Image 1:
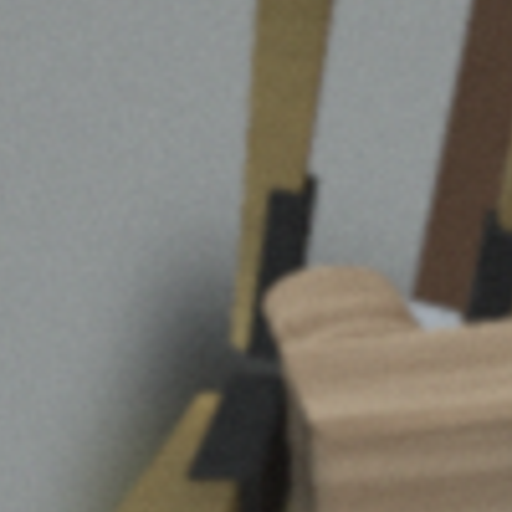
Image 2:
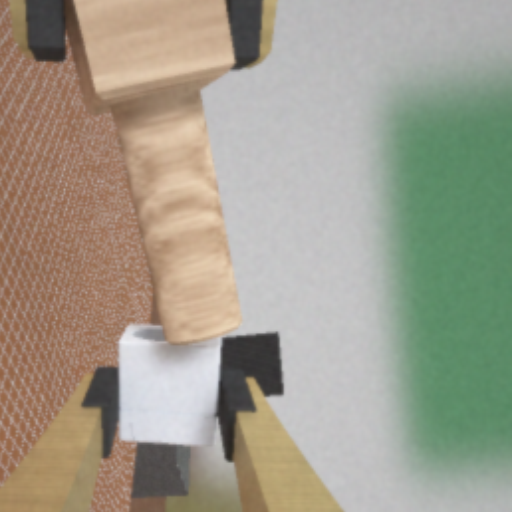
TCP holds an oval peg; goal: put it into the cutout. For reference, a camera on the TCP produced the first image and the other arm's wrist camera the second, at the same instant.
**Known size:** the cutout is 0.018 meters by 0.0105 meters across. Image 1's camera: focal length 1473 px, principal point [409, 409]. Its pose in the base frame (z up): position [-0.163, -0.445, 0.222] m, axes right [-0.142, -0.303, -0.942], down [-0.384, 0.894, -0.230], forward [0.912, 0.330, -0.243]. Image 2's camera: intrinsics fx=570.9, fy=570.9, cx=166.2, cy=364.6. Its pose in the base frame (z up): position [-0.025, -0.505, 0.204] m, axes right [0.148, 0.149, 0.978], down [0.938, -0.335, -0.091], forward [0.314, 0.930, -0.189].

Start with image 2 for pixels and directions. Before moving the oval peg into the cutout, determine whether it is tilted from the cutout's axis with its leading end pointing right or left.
right
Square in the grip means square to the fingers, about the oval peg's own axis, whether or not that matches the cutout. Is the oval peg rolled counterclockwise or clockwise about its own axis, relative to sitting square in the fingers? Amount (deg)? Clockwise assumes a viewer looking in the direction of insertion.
3.1 degrees counterclockwise
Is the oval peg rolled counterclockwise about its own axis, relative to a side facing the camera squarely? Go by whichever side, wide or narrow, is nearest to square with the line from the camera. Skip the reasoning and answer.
yes
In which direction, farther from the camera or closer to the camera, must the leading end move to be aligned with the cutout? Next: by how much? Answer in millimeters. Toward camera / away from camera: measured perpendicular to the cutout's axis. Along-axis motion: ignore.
13.0 mm farther
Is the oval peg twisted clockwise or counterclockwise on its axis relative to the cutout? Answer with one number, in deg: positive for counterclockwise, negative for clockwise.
+17.6
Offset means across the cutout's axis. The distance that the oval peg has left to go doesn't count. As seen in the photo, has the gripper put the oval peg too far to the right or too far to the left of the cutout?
It has put it too far to the right.
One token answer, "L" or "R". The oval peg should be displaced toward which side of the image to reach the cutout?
L
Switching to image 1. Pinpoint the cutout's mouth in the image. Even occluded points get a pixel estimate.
[367, 397]
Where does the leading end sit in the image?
[329, 297]
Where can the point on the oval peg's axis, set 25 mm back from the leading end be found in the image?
[368, 369]
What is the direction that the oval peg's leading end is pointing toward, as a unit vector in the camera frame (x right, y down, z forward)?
[-0.21, -0.37, 0.90]
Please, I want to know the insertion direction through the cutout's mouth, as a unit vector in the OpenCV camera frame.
[0.02, -0.34, 0.94]
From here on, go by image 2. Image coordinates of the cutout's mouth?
[171, 334]
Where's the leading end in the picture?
[205, 335]
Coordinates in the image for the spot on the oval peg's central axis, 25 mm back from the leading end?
[178, 209]
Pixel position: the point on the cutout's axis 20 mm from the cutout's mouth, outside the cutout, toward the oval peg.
[174, 243]
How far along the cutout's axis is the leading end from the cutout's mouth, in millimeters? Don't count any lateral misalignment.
3.9 mm
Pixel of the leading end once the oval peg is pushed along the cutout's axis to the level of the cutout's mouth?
[204, 354]
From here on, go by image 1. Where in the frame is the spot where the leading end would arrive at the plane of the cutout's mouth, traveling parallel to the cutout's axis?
[331, 288]
